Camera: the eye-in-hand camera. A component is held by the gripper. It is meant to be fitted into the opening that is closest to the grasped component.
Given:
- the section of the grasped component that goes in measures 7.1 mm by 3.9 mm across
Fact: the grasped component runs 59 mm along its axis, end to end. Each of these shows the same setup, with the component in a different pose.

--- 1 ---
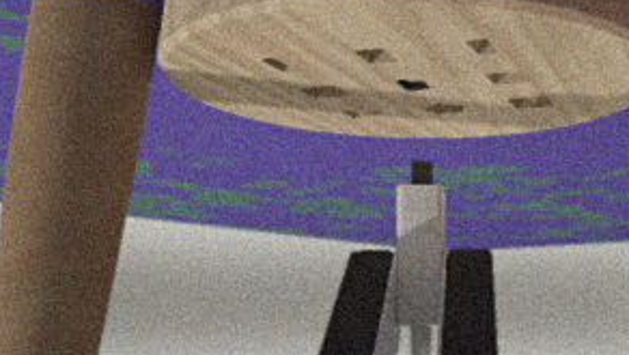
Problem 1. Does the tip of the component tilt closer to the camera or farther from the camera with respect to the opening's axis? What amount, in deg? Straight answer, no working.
0°

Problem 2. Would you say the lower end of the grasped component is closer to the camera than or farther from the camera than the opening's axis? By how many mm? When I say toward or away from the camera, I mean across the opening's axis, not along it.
4 mm farther

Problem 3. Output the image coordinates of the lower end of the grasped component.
(422, 163)

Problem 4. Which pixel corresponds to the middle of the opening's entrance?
(414, 85)

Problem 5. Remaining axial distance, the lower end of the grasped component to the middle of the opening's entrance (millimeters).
15 mm

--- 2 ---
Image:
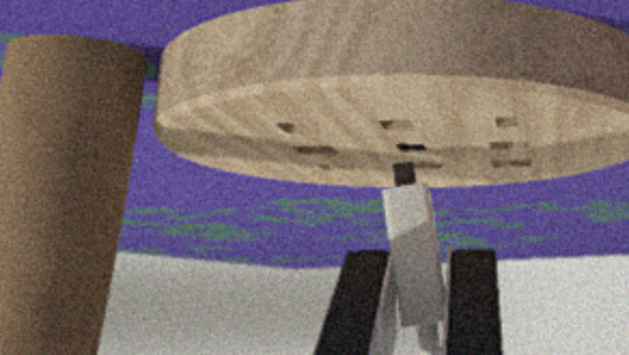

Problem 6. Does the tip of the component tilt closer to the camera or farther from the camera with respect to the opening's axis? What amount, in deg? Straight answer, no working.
2° farther

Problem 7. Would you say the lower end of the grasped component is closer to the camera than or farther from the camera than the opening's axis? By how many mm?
1 mm farther

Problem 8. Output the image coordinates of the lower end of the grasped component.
(403, 165)

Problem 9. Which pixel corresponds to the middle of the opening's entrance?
(411, 147)

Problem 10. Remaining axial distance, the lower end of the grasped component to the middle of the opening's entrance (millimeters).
3 mm

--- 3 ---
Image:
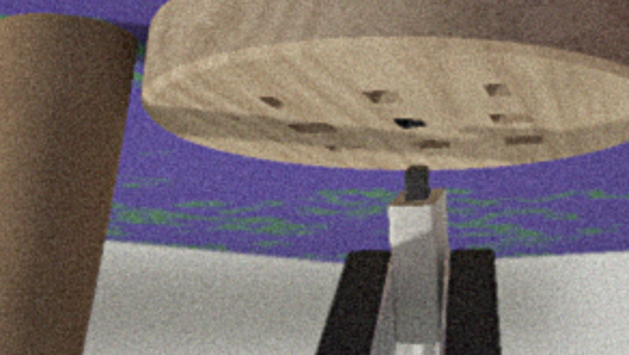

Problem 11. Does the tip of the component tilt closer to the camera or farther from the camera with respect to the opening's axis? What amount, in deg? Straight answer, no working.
20° closer

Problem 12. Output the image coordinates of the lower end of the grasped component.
(417, 167)

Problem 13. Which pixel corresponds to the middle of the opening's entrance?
(410, 123)

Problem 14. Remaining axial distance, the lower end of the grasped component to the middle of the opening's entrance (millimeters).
8 mm

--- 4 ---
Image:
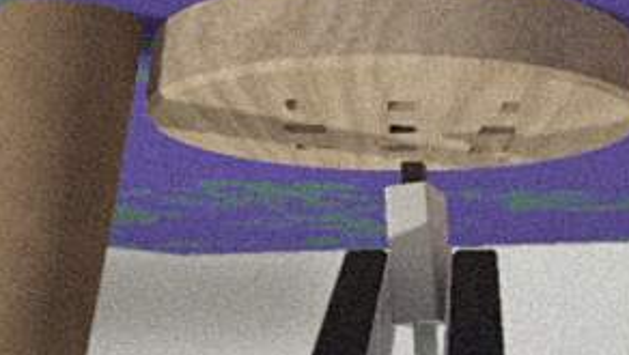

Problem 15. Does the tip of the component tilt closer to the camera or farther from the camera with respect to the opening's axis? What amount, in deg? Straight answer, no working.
4° farther

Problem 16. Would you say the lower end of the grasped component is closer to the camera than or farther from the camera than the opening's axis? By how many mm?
0 mm

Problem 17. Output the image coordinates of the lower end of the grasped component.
(414, 164)

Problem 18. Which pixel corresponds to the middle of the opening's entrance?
(402, 129)

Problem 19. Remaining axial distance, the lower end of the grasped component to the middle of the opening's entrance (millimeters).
7 mm

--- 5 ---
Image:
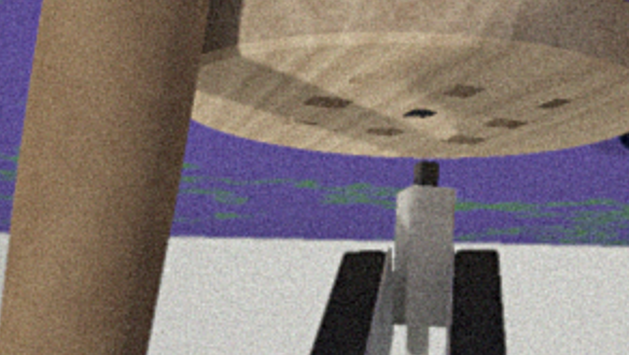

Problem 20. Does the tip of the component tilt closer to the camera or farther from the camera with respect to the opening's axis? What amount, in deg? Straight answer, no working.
1° closer

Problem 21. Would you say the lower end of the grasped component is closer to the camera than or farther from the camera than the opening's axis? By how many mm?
2 mm closer

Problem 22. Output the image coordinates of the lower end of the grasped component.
(427, 163)

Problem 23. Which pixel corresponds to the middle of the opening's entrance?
(420, 113)

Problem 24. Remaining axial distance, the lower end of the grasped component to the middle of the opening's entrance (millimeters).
10 mm

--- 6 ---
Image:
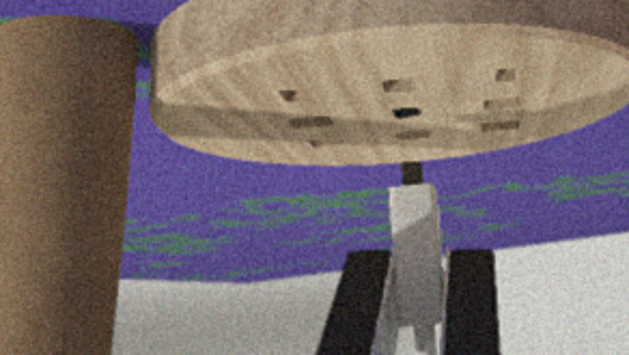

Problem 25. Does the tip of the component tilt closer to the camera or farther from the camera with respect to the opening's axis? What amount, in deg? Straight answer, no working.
0°

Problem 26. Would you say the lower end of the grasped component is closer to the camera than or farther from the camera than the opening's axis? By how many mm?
0 mm

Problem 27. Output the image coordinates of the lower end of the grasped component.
(411, 164)

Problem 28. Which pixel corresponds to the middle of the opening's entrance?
(407, 112)

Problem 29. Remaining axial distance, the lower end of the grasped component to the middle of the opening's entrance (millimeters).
10 mm

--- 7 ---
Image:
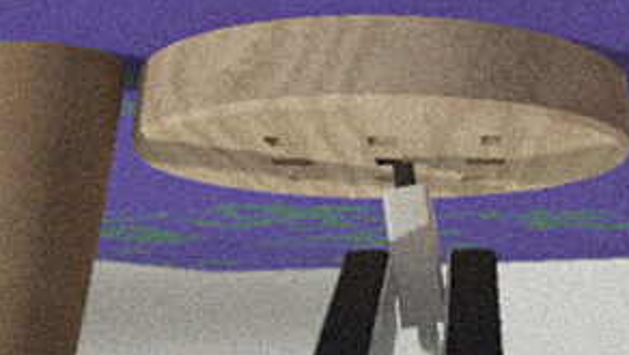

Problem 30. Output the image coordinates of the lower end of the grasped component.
(403, 165)

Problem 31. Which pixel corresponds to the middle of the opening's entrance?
(389, 161)

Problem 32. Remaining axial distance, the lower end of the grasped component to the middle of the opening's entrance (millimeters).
1 mm

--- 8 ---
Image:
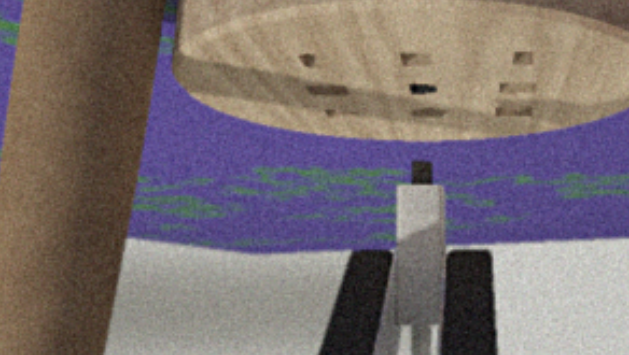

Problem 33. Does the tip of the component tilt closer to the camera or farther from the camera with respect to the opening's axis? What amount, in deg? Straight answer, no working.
0°

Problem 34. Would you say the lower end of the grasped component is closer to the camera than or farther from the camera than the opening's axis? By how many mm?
0 mm

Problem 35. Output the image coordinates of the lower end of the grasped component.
(422, 163)

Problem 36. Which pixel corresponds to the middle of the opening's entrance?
(423, 89)

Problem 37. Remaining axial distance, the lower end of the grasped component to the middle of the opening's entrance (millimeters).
15 mm
